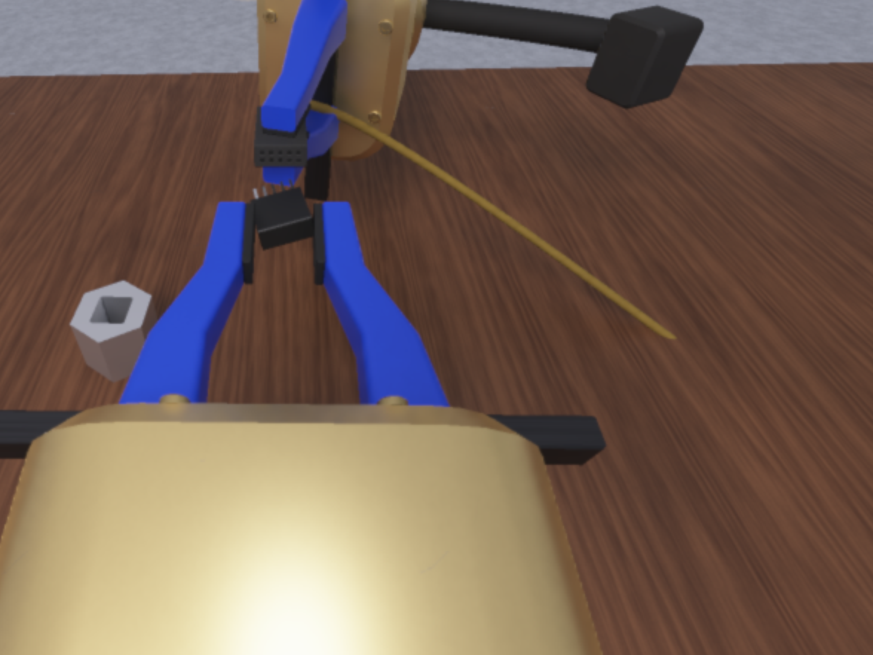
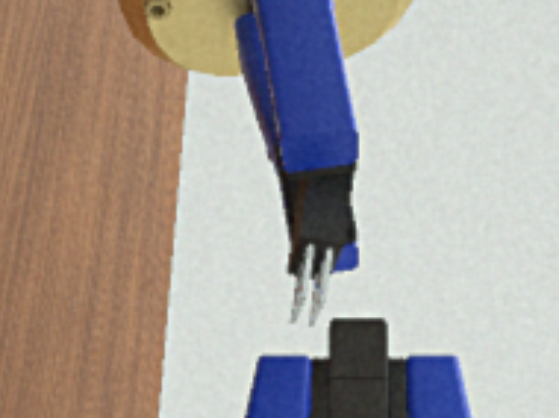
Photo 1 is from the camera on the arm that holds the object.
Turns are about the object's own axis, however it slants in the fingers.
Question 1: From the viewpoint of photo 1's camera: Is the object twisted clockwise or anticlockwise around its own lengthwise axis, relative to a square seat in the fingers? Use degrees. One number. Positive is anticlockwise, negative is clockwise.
+12
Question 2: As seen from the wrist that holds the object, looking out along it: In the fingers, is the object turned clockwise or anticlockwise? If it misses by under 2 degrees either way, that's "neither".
anticlockwise
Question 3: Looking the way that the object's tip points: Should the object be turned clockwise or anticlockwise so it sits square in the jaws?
clockwise
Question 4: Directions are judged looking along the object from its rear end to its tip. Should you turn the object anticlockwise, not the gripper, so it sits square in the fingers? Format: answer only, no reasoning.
no
